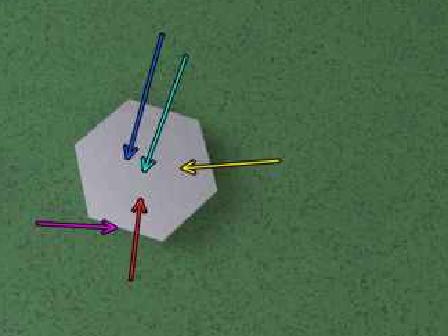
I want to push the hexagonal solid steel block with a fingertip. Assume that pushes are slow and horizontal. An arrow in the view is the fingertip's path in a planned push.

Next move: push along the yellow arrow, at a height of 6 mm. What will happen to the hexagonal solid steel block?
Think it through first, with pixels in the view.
The push goes from (279, 160) to (182, 168).
In the view, it goes mostly left.
The center of mass is at (143, 171).
The push's line passes through the center of mass.
Pushing left, through the center of mass, slides it with almost no turn.
Answer: It slides along with almost no turn.
